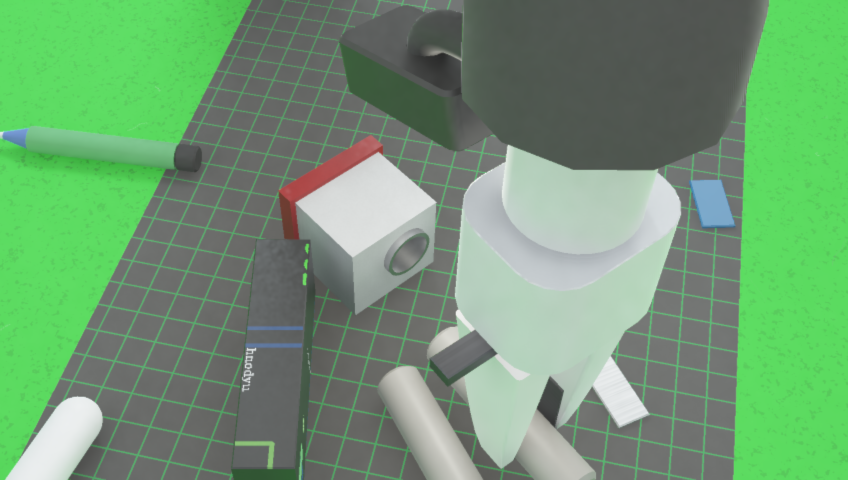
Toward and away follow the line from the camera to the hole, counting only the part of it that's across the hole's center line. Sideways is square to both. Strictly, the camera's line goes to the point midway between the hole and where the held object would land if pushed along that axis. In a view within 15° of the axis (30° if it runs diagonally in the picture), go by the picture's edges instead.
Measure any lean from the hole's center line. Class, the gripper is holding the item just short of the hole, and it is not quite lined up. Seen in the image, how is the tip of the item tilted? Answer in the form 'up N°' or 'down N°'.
up 4°

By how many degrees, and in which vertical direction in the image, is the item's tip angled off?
4° up

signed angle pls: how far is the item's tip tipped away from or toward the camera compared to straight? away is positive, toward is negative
+2°

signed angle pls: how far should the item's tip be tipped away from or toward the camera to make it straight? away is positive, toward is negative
-2°

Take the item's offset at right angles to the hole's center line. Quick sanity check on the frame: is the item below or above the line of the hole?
Below

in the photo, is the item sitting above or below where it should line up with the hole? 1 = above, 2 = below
2

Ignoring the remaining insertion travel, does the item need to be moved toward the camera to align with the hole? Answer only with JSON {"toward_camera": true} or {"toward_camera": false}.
{"toward_camera": false}

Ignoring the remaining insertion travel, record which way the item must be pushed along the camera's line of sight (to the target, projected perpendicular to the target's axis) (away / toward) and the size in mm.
Away, 6.1 mm
